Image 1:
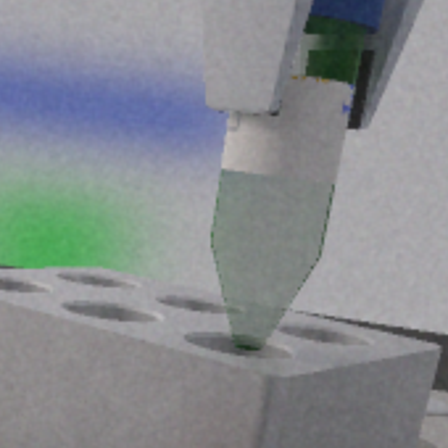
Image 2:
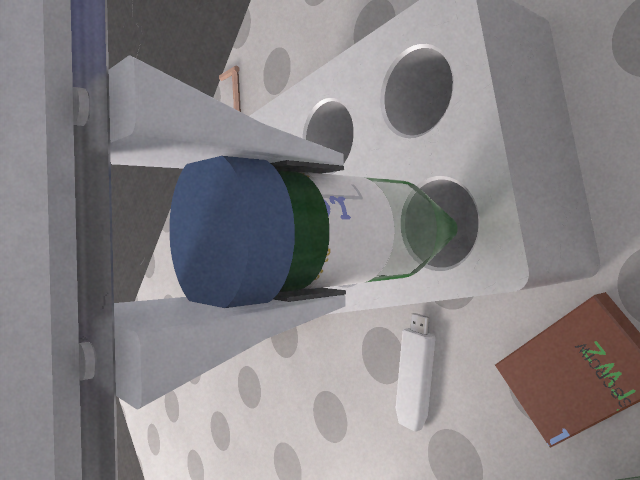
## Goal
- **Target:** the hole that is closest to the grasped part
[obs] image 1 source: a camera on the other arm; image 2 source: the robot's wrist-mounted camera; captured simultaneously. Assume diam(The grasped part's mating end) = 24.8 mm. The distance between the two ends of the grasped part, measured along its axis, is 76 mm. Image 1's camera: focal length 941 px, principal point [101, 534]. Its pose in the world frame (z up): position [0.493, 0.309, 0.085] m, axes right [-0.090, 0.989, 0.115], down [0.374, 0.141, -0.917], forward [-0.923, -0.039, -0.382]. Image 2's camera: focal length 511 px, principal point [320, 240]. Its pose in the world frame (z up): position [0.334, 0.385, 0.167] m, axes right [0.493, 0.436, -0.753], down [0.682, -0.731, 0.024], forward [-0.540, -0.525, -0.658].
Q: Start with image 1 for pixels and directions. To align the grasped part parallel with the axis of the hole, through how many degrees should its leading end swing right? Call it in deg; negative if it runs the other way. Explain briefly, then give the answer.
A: Leading end at [247, 347]
50 mm back along its center line: [289, 113]
If it were straight, that would be at [289, 113]
The difference has a component of 0.3 px left
At about 4.77 px/mm, that's 0.3 / 4.77 = 0.1 mm
Its tail end leans asin(0.1 / 50) = 0° that way
So: 0
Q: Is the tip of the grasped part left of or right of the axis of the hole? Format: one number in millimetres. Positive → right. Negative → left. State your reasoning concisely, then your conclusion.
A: Leading end at [247, 347], hole at [240, 344]
Gap along the axis ≈ 0.2 mm
Pushed straight in, it lands at [247, 348]
Its miss has a component of 7.7 px right
Scale that way ≈ 4.31 px/mm
Offset = 7.7 / 4.31 = 1.8 mm
So: 1.8
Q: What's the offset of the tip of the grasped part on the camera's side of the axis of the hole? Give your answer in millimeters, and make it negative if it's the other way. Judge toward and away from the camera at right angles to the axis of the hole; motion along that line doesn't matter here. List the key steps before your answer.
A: Image 1: leading end at [247, 347], hole at [240, 344]
Image 2: leading end at [448, 228], hole at [437, 223]
Let g be the gap along the axis, d the offset away from image 1's camera, and s the offset to the right in image 1
s ≈ 1.8 mm
In image 1 it looks -0.5 mm out along the axis: 0.98 g + 0.17 d = -0.5
In image 2 it looks 1.4 mm across the axis (down is positive): -0.73 d - 0.69 s = 1.4
Solving: g = 0.1 mm, d = -3.6 mm
So: 3.6
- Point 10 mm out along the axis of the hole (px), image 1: [248, 301]
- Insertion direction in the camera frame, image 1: [-0.12, 0.92, 0.38]
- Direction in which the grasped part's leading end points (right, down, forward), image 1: [-0.11, 0.92, 0.38]
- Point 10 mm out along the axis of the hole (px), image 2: [415, 223]
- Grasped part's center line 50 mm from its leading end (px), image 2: [312, 230]
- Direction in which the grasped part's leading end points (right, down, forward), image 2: [0.75, -0.02, 0.66]
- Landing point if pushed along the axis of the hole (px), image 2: [448, 228]
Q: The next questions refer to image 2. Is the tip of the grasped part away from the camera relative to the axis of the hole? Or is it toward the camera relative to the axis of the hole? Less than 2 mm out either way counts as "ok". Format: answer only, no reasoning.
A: Toward
